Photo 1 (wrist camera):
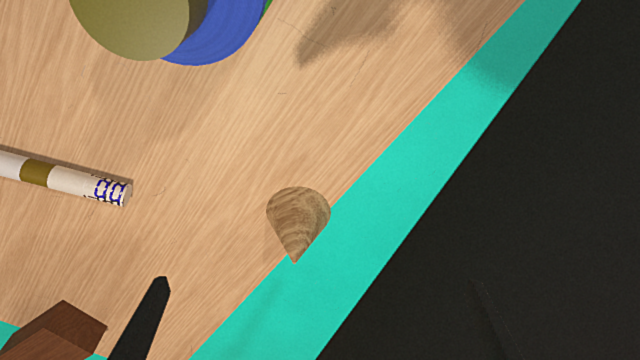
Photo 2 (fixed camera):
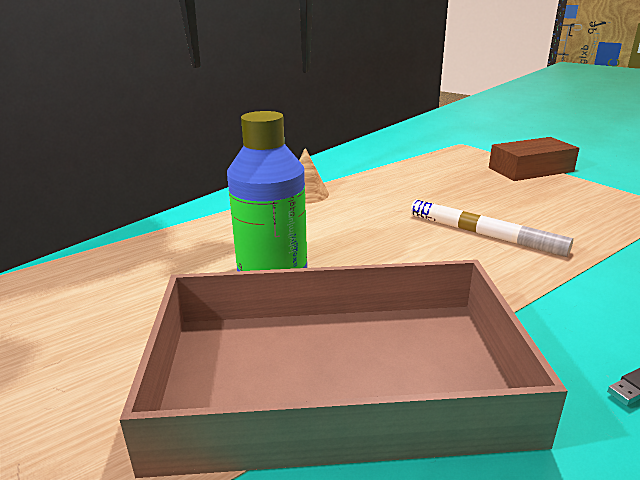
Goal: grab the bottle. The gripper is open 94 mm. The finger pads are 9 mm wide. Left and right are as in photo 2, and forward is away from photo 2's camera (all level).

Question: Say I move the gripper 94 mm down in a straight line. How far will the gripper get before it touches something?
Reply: All the way
